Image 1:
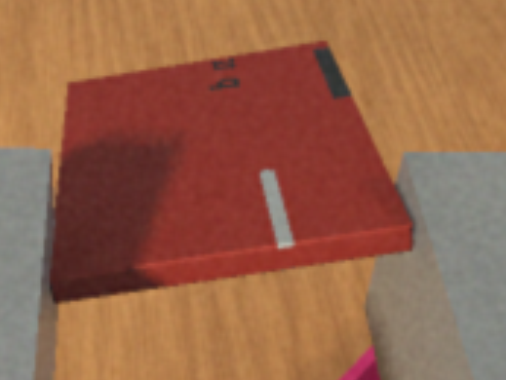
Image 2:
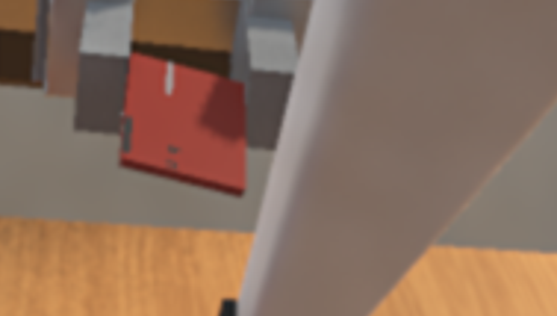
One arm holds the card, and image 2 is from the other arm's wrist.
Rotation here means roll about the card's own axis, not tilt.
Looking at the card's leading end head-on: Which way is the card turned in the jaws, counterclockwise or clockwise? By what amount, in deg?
clockwise, 11°
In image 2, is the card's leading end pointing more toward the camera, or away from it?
toward
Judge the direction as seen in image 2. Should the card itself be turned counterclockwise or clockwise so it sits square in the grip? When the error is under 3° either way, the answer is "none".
counterclockwise
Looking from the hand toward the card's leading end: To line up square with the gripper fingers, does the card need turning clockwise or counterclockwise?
clockwise
